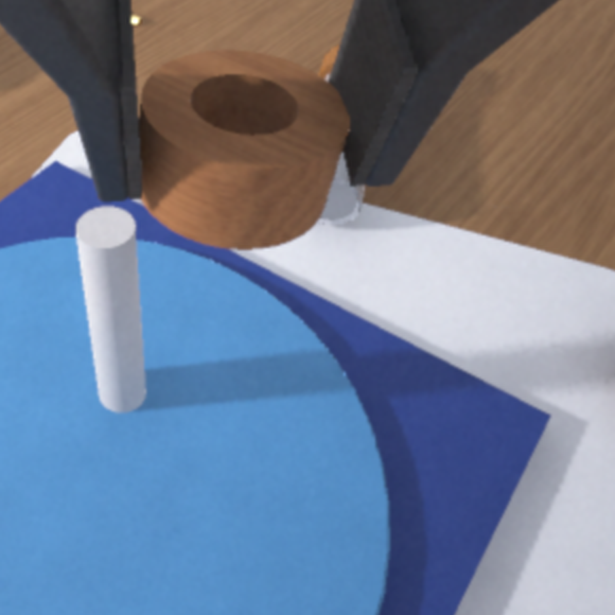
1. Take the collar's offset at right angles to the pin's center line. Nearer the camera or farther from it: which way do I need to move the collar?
Farther from it.

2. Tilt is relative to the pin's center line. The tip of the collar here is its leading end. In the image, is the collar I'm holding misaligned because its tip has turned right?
No

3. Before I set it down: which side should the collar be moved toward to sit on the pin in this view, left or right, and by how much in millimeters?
Left, 24.3 millimeters

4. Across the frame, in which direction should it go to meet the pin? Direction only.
left

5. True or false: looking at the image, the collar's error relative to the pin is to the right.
True
